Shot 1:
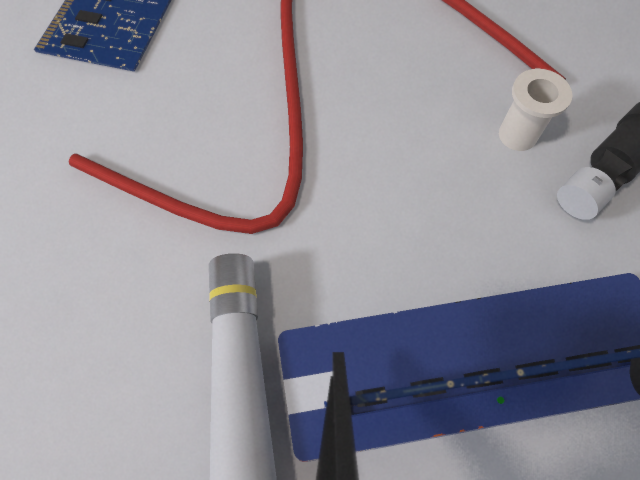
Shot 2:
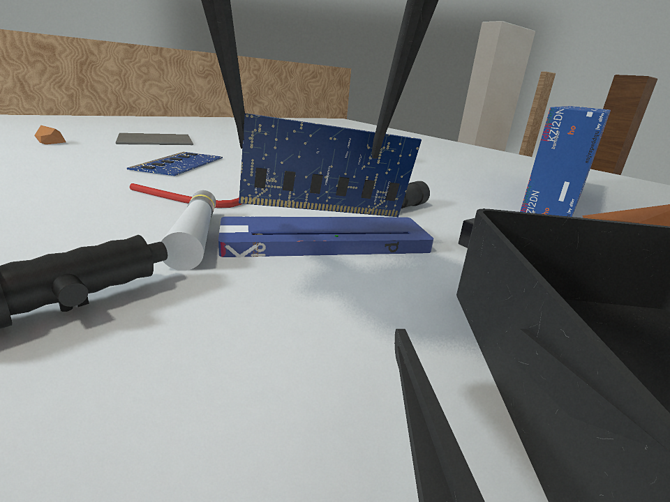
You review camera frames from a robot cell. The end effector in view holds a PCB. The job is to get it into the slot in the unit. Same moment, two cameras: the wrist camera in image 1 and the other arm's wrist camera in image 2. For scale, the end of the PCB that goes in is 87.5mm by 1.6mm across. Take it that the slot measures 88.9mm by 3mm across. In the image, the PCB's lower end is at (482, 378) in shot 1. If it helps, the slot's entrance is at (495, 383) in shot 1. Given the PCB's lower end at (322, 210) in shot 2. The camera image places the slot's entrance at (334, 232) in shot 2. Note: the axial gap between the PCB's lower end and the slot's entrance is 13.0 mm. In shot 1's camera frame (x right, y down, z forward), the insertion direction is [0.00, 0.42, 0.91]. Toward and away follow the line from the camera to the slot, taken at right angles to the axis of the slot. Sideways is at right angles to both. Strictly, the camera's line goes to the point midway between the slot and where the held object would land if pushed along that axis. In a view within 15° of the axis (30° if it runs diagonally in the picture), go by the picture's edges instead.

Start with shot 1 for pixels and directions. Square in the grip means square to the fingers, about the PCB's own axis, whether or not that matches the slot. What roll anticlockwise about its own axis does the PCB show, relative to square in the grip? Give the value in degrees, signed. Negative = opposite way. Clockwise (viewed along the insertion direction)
9

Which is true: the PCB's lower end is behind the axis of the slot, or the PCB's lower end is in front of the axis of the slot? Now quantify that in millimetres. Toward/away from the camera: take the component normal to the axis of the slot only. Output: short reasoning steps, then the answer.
Shot 1: leading end at (482, 378), slot at (495, 383)
Shot 2: leading end at (322, 210), slot at (334, 232)
Let g be the gap along the axis, d the offset away from shot 1's camera, and s the offset downward in shot 1
s ≈ -2.9 mm
In shot 1 it looks -2.1 mm out along the axis: 0.35 g + 0.94 d + 0.02 s = -2.1
In shot 2 it looks 11.6 mm out along the axis: 0.93 g + 0.2 d - 0.31 s = 11.6
Solving: g = 13.0 mm, d = -7.0 mm
Answer: 7.0 mm in front

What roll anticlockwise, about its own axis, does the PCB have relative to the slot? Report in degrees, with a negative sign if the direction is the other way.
0

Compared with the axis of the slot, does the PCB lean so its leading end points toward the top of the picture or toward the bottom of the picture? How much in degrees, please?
9 degrees up

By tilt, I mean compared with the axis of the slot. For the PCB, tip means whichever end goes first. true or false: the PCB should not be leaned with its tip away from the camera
false

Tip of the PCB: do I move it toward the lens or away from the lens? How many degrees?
Away from the lens, 2°

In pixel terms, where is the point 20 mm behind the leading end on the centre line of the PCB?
(515, 373)

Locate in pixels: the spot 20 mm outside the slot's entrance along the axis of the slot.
(518, 369)

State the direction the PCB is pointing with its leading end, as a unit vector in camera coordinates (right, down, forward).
[-0.10, 0.31, 0.95]

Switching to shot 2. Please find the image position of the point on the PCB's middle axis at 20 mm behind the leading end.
(329, 175)

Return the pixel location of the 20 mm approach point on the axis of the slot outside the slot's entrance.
(337, 198)

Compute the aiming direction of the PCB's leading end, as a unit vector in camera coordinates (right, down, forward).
[-0.19, 0.85, 0.50]

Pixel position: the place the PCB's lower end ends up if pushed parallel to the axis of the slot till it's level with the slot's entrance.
(321, 232)

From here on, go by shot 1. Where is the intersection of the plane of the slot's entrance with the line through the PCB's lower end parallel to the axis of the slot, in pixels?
(470, 386)

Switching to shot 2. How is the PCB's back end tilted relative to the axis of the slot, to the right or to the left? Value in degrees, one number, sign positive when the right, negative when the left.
6
